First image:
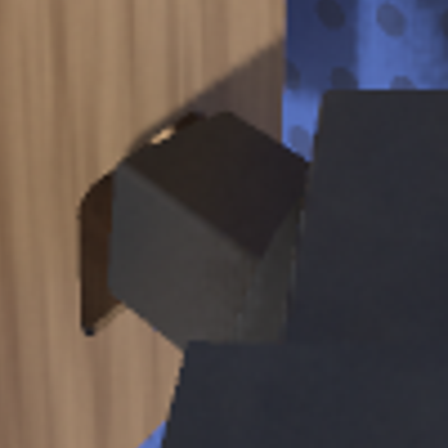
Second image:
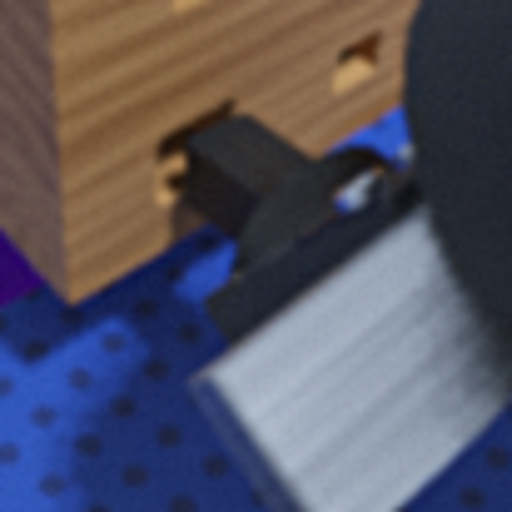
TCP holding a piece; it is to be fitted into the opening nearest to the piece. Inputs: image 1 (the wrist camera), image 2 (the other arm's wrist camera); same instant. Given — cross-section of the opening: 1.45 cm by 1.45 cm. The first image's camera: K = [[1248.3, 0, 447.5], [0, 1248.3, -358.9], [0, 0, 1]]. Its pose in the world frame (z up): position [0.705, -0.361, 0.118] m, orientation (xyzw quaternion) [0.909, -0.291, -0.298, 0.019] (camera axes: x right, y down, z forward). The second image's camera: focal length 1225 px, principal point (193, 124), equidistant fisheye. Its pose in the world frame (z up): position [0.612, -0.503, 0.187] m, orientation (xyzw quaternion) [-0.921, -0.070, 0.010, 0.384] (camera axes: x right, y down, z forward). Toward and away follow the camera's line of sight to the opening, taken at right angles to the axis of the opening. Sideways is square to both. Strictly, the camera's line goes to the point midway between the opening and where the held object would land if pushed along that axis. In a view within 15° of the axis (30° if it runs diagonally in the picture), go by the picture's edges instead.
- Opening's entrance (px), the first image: (146, 218)
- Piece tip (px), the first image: (168, 196)
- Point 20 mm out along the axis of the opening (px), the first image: (325, 322)
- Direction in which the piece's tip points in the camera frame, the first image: [-0.78, -0.19, 0.60]
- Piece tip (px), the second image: (213, 156)
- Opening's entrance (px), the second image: (196, 152)
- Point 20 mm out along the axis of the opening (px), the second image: (282, 231)
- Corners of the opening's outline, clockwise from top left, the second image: (159, 139), (234, 98), (229, 164), (158, 205)
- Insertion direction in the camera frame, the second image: [-0.63, -0.56, 0.53]
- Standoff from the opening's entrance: 2 mm
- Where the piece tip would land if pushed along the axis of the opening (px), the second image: (207, 151)
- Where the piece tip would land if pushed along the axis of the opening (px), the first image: (155, 189)

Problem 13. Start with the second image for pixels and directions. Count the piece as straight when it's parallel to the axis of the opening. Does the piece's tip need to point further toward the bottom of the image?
No

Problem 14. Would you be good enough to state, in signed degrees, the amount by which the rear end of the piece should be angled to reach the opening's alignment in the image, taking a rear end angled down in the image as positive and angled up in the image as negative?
+5°

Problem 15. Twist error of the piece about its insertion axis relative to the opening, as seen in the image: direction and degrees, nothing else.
clockwise 7°

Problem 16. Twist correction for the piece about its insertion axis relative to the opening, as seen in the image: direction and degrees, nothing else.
counterclockwise 7°

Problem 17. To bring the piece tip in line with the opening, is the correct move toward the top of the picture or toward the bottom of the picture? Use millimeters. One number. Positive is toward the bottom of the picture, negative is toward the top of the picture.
+1

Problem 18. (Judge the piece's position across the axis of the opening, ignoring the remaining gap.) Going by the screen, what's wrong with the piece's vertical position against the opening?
It's high

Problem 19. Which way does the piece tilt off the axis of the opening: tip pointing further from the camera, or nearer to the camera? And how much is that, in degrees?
Further, 5°

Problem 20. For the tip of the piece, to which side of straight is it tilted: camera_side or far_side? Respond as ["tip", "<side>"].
["tip", "far_side"]

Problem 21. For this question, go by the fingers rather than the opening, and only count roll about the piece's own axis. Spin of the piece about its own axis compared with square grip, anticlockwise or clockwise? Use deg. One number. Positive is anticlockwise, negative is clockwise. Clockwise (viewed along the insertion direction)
-7

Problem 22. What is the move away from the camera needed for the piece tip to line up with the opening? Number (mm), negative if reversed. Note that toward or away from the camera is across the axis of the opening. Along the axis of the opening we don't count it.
-2

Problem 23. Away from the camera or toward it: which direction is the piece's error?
Away from the camera.
